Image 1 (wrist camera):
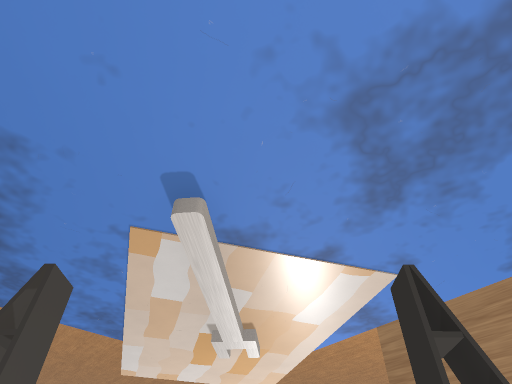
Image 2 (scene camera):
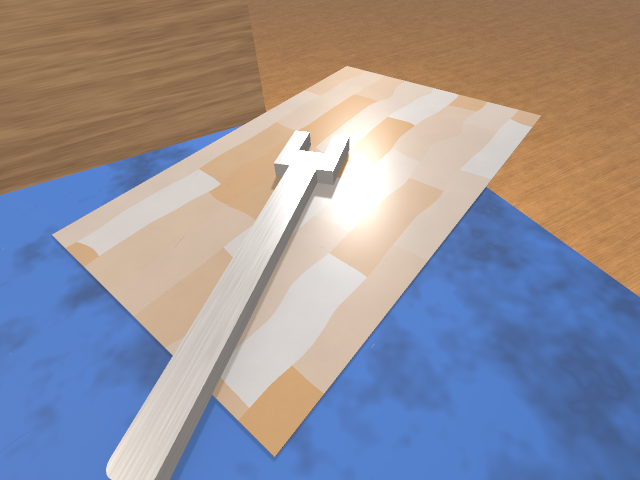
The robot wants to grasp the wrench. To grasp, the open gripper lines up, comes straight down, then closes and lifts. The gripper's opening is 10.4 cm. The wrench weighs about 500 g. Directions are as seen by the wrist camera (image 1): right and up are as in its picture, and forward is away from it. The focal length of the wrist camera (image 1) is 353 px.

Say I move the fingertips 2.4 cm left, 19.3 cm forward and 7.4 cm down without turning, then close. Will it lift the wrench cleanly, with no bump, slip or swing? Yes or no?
Yes
